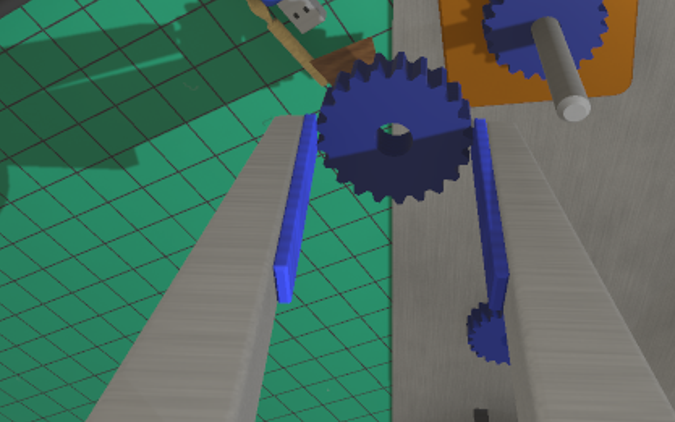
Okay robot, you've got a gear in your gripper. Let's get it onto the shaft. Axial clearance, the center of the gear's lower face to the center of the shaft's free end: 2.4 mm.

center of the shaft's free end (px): (574, 112)
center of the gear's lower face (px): (395, 119)
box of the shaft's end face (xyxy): [563, 104, 586, 121]
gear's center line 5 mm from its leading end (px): (394, 131)
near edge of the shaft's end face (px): (574, 104)
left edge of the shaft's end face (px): (563, 114)
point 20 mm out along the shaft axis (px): (597, 177)
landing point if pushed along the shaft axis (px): (396, 112)
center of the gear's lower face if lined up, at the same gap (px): (577, 119)
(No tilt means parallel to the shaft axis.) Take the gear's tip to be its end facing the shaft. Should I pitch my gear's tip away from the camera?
No.
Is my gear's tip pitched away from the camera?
Yes.
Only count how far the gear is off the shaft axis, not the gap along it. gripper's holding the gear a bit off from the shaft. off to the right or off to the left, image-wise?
to the left
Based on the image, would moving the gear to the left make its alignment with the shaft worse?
Yes
